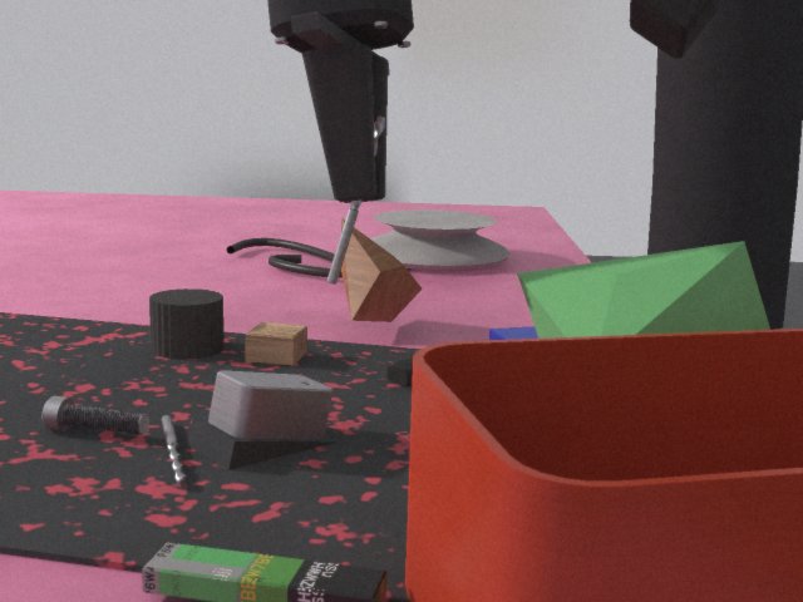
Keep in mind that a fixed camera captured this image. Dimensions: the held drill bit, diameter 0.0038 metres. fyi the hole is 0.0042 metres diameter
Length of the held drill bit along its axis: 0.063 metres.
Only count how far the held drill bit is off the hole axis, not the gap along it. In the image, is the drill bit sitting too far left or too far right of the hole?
Right
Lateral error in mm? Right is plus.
1.8 mm
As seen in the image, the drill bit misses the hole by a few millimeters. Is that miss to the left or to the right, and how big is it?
To the right, 1.8 mm
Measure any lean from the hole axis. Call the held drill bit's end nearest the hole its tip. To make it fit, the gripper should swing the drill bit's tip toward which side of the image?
Right
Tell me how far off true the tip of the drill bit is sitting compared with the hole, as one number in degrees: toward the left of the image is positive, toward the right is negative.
5.8°
